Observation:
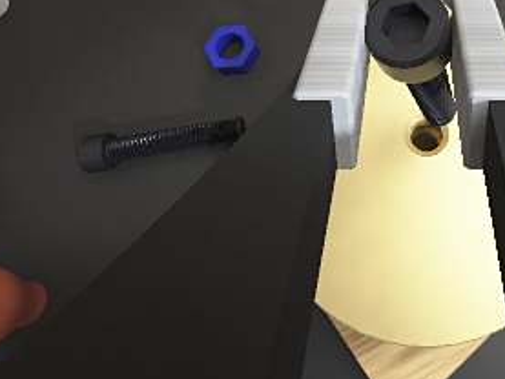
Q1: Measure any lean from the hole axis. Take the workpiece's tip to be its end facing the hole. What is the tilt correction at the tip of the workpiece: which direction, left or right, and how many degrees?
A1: Left, 8°

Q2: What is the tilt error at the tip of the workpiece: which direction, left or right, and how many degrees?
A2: Right, 8°

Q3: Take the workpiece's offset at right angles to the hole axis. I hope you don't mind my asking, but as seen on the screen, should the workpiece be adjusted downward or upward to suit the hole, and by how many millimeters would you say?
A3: Downward, 1 mm

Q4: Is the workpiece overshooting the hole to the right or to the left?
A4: right

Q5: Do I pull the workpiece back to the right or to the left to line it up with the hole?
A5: left

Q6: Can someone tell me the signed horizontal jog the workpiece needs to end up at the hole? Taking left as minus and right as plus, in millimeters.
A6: -2 mm

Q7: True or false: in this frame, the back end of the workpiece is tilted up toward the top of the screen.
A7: False

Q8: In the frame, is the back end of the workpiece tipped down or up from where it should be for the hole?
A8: down

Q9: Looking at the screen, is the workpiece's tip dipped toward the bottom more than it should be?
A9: No
